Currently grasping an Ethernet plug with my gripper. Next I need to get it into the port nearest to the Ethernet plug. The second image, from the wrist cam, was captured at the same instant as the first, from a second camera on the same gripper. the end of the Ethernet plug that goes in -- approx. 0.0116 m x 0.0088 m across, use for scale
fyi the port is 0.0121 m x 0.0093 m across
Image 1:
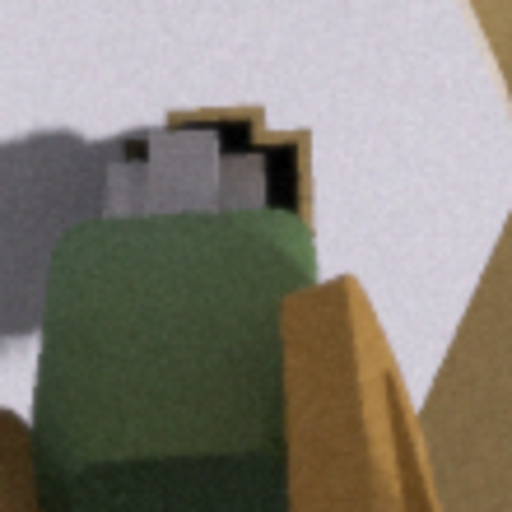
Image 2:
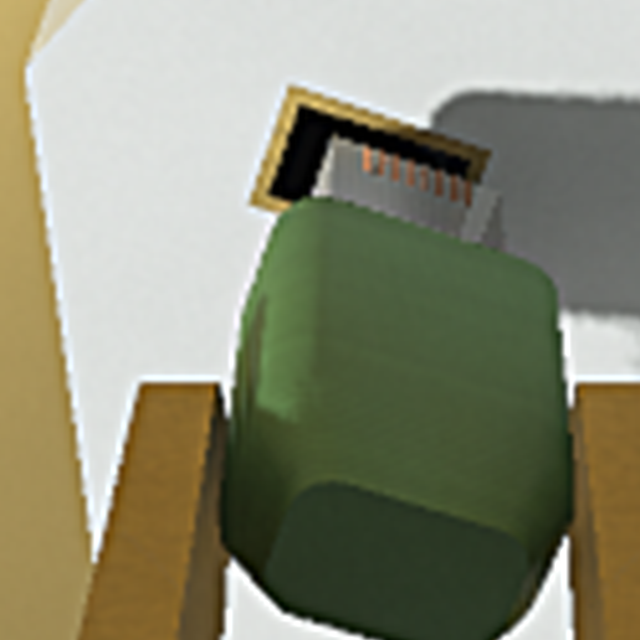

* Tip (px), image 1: (188,197)
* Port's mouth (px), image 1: (220,189)
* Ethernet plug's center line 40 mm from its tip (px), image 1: (182,483)
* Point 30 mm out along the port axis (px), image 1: (223,387)
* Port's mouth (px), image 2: (369,177)
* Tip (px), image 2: (400,206)
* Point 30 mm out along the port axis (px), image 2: (358,401)
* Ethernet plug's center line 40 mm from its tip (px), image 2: (396,534)
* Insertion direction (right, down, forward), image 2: [0.00, -0.53, 0.85]
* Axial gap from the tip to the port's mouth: 0.2 cm
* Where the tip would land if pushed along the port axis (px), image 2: (401,194)
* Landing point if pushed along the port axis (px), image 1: (188,186)
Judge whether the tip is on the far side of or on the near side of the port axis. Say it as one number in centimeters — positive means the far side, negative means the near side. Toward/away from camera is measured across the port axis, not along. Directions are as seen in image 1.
0.0
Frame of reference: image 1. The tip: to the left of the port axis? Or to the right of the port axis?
Left
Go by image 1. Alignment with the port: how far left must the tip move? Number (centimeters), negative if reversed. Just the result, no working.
-0.2
